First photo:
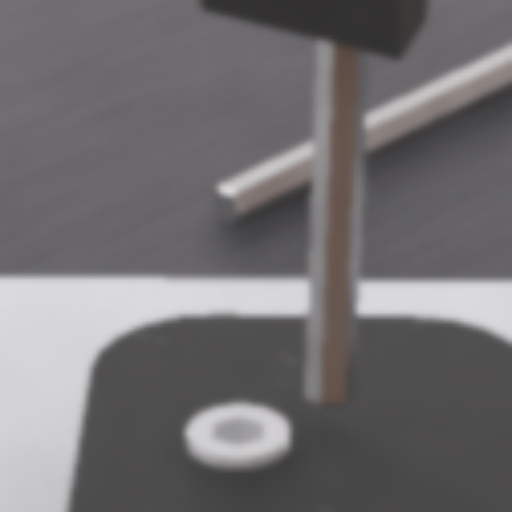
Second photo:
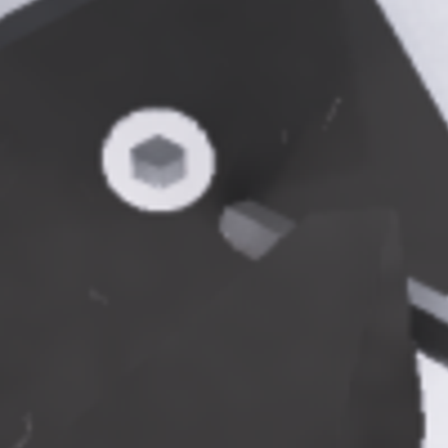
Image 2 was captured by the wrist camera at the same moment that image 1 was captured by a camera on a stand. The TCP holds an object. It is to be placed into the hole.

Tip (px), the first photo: (329, 402)
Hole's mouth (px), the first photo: (238, 431)
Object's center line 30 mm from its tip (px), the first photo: (342, 58)
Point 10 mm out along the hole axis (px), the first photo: (237, 331)
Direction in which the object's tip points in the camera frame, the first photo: [-0.02, 0.95, 0.31]
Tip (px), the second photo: (240, 223)
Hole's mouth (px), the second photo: (159, 162)
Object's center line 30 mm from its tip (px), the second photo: (399, 307)
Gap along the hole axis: 1 mm
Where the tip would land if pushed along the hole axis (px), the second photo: (239, 217)
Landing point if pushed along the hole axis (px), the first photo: (329, 415)
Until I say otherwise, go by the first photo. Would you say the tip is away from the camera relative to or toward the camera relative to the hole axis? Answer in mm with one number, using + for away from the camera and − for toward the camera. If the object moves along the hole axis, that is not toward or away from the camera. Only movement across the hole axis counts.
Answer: 3
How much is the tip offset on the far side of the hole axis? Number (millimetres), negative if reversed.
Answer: 3
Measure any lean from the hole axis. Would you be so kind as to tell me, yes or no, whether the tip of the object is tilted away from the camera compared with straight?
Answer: No
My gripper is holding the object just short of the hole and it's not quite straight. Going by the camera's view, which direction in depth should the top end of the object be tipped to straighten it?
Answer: Toward the camera
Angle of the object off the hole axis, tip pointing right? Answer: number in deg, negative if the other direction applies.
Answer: -2
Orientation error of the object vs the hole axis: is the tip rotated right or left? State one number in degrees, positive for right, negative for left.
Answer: -2
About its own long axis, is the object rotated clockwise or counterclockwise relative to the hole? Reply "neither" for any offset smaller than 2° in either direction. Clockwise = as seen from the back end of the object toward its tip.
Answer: Clockwise
